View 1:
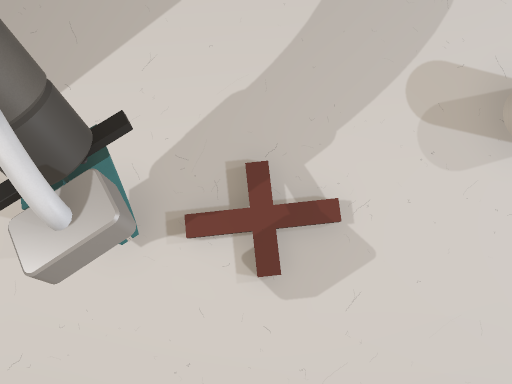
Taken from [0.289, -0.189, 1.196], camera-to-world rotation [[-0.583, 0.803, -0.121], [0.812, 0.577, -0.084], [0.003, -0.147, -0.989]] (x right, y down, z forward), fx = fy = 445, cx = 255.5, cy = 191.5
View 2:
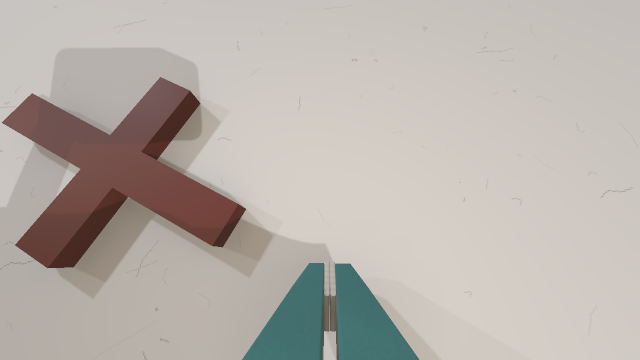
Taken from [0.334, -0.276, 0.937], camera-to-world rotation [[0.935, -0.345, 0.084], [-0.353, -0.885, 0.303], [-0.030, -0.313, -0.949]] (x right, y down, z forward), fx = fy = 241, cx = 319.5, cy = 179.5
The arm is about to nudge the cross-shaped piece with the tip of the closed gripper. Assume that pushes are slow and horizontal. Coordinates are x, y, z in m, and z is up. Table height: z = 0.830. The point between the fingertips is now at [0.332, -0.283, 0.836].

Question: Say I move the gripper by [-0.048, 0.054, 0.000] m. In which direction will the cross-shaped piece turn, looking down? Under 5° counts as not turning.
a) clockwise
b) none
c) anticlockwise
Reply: b
